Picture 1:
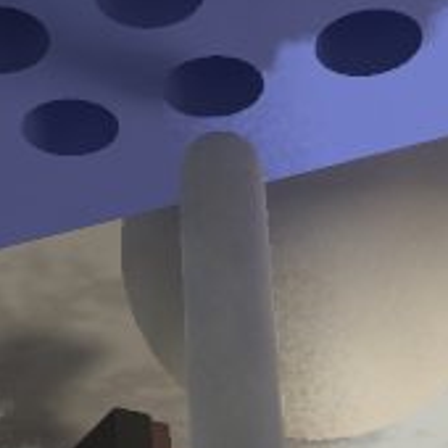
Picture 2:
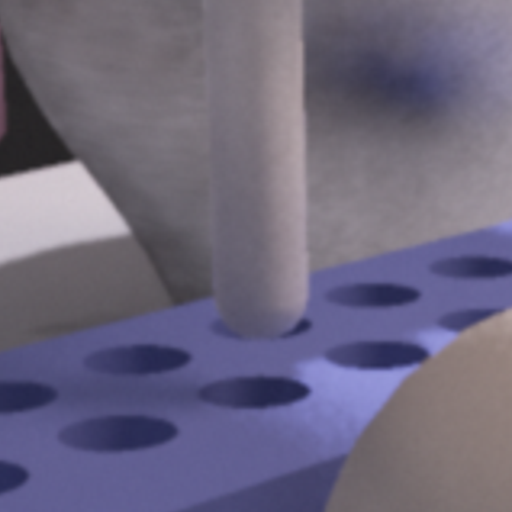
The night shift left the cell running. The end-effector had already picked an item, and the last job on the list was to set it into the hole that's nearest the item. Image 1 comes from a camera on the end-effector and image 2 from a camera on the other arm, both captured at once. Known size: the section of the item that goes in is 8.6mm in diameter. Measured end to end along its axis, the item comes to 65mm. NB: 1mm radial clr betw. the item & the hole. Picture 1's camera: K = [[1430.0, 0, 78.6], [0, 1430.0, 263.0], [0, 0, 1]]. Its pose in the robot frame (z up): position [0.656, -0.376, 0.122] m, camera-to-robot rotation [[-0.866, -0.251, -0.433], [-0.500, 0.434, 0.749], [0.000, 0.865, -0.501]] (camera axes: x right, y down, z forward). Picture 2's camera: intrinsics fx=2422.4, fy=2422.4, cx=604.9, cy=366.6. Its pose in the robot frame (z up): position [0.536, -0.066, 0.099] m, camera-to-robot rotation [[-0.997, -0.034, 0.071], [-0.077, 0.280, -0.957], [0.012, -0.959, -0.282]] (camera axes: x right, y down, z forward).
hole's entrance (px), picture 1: (212, 87)
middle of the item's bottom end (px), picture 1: (218, 139)
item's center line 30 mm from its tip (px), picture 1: (234, 407)
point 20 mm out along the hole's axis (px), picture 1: (222, 254)
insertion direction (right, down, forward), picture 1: [0.00, -0.87, 0.50]
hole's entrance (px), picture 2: (254, 392)
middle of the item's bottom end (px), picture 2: (262, 337)
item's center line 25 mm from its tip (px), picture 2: (254, 68)
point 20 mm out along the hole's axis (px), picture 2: (248, 182)
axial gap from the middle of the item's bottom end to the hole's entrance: 5.6 mm
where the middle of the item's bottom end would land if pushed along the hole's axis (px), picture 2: (263, 395)
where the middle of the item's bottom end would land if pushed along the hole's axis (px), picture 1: (216, 95)
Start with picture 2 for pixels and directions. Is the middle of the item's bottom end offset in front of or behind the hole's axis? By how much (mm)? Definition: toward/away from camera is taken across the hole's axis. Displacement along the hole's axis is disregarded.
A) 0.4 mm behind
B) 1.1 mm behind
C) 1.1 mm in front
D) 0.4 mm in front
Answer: C
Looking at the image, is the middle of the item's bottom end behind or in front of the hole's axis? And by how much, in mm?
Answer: in front, 1.1 mm
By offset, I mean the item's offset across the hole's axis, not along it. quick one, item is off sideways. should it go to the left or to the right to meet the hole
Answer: to the left
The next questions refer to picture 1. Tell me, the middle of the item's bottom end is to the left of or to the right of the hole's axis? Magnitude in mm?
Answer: right, 0.3 mm
